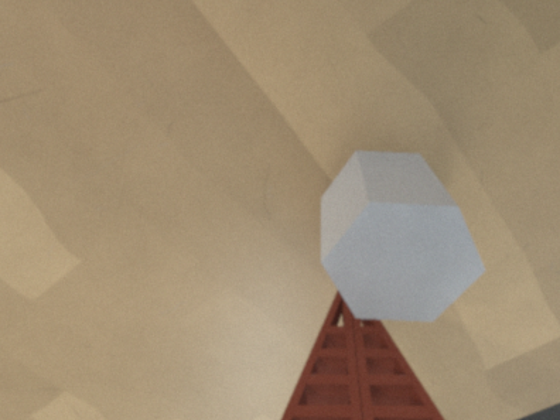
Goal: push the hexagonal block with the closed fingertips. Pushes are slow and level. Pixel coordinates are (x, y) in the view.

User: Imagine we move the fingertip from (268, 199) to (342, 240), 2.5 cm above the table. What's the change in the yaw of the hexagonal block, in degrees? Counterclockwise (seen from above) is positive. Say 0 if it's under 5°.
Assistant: 16
